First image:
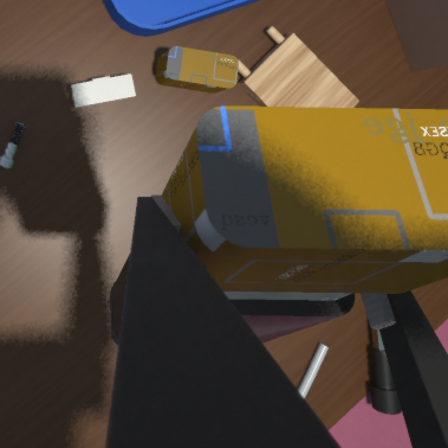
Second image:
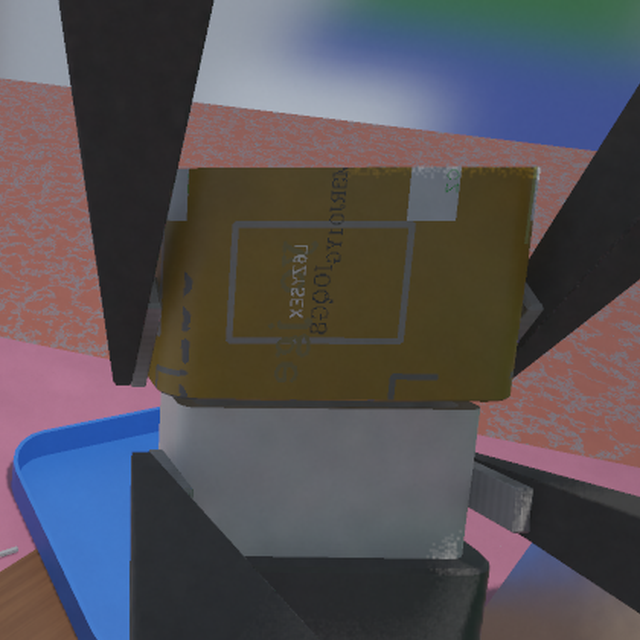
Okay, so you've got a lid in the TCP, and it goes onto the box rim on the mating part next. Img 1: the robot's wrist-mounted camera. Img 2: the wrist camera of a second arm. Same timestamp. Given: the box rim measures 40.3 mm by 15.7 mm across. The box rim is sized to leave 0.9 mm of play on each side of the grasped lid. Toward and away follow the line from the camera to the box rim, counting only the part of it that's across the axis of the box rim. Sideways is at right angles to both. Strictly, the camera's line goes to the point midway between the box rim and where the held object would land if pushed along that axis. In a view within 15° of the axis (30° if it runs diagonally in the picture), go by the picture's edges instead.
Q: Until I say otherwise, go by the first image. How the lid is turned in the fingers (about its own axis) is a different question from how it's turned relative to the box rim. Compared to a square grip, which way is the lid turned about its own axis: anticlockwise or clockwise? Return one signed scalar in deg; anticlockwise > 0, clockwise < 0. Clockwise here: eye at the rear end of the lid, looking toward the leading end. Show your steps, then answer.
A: Across its leading end, its midline runs from (274, 179) to (296, 292)
Square in the fingers, that would run from (274, 179) to (296, 292)
So it's rolled about 0°
Answer: 0
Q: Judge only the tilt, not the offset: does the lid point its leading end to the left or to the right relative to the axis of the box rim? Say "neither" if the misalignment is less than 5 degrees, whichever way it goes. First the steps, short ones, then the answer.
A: Leading end at (284, 233)
20 mm back along its center line: (332, 196)
If it were straight, that would be at (332, 196)
The difference has a component of 0.0 px to the right
At about 6.28 px/mm, that's 0.0 / 6.28 = 0.0 mm
Its rear end leans asin(0.0 / 20) = 0° that way
Answer: neither
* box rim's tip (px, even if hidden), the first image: (281, 236)
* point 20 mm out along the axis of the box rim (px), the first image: (327, 200)
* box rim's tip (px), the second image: (310, 393)
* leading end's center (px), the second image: (311, 381)
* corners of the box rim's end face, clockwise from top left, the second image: (158, 379), (422, 380), (488, 409), (180, 407)
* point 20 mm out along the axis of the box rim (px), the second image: (321, 253)
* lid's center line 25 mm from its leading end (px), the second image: (325, 203)
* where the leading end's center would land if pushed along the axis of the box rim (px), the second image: (310, 393)
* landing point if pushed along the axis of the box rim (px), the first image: (281, 236)
